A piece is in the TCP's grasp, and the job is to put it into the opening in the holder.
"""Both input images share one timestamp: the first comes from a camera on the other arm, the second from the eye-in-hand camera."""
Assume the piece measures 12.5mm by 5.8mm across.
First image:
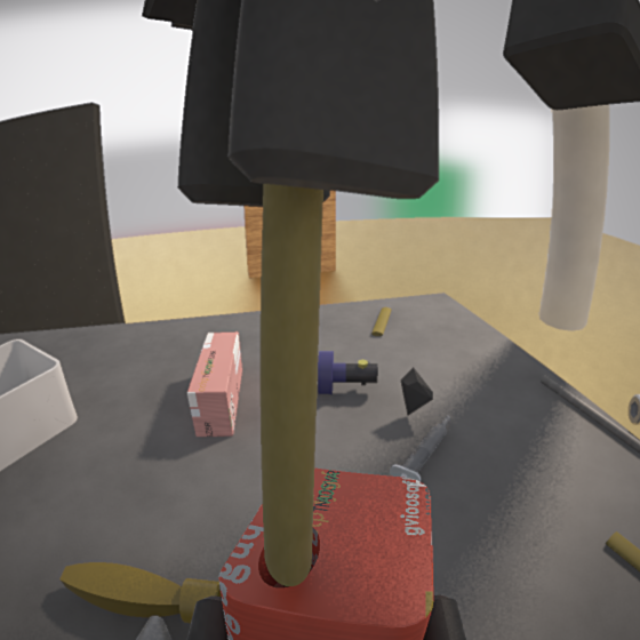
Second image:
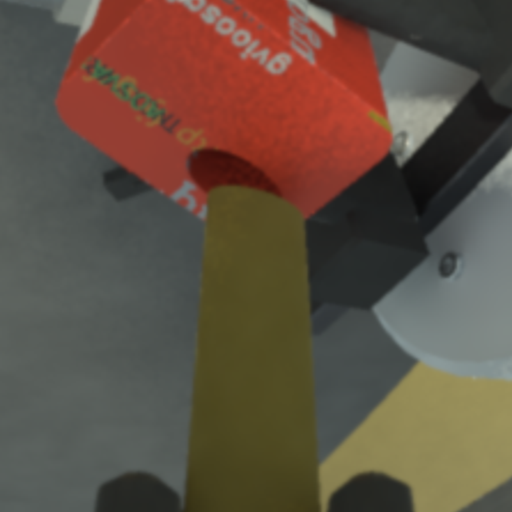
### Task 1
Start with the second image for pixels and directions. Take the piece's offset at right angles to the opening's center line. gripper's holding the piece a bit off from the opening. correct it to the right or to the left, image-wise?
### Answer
to the left
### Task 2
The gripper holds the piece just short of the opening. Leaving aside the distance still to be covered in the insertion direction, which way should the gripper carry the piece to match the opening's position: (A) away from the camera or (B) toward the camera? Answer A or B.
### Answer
B
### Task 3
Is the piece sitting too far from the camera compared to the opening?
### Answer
Yes
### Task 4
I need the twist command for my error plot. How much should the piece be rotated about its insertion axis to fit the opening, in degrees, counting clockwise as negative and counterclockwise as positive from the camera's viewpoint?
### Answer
-18°
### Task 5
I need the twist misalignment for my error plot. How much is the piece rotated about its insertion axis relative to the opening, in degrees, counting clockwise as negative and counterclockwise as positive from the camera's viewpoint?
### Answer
18°
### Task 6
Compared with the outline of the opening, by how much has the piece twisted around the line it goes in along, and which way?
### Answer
Anticlockwise, 18°.
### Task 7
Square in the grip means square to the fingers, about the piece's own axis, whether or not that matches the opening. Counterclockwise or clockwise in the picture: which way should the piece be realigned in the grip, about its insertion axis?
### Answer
counterclockwise
